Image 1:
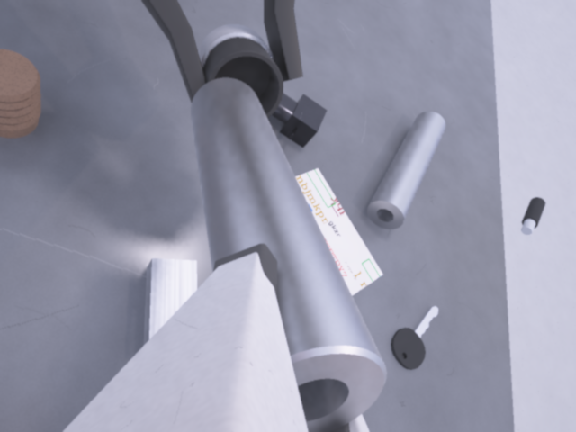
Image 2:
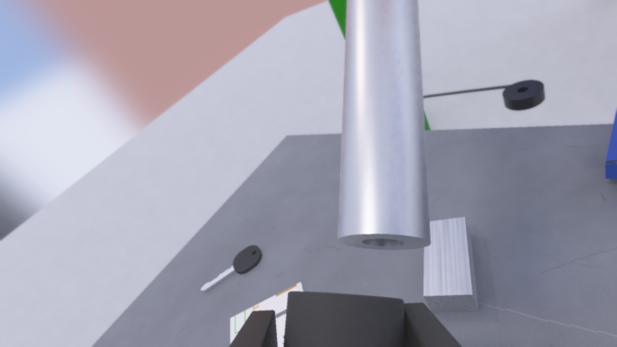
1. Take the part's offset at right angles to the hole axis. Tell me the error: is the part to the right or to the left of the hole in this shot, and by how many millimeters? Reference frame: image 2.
To the right, 10.4 millimeters
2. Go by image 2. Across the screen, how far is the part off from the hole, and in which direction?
10.4 mm to the right
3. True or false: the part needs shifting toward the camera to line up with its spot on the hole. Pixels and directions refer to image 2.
True
